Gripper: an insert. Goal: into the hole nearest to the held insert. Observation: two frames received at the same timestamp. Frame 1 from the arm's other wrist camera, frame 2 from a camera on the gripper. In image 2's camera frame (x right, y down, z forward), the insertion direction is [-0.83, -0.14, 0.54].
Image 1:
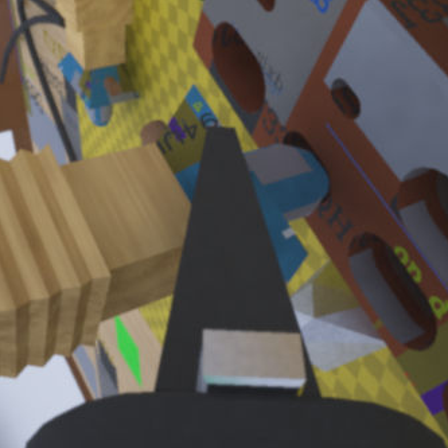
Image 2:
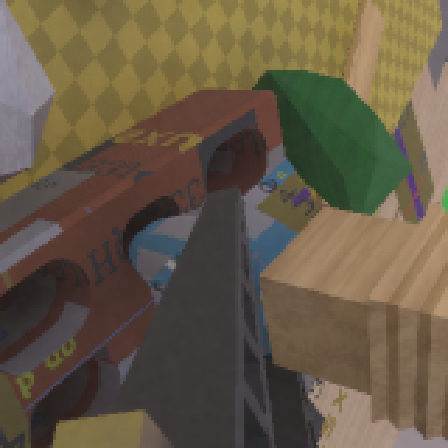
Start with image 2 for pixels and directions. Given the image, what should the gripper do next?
Tilt the insert's back end 2.4° up in the image, pivoting on its tip. Turn it 2.7° clockwise, as seen from its back end. Shift the insert 3.3 mm up in the image and 1.4 mm away from the camera. Then push it straight in.

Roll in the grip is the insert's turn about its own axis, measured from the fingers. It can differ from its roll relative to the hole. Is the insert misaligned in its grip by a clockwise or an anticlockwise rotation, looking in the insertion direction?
Clockwise

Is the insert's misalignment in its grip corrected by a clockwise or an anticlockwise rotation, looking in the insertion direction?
Anticlockwise
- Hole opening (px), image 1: (305, 167)
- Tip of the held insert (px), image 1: (312, 172)
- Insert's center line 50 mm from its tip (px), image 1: (141, 226)
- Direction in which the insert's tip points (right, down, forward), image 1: [0.85, -0.23, 0.48]
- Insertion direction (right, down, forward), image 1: [0.86, -0.26, 0.44]
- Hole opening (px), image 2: (153, 231)
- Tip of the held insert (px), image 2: (147, 243)
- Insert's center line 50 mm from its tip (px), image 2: (331, 292)
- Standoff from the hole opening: 0.4 mm
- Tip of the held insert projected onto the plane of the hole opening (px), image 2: (146, 243)
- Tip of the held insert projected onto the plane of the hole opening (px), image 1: (313, 172)

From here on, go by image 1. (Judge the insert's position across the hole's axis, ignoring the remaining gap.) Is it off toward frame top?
No
